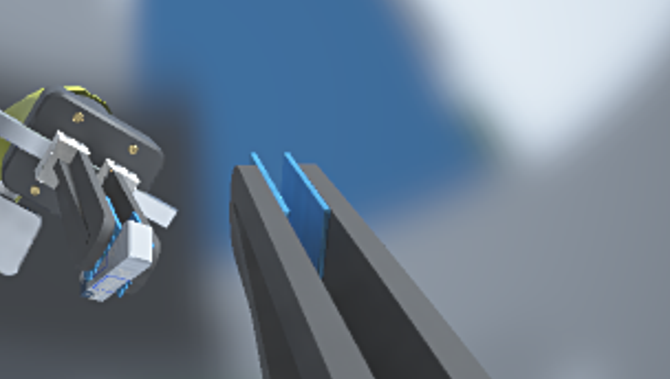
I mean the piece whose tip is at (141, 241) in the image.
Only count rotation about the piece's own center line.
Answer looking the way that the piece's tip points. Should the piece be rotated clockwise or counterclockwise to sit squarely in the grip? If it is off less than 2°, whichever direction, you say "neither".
counterclockwise
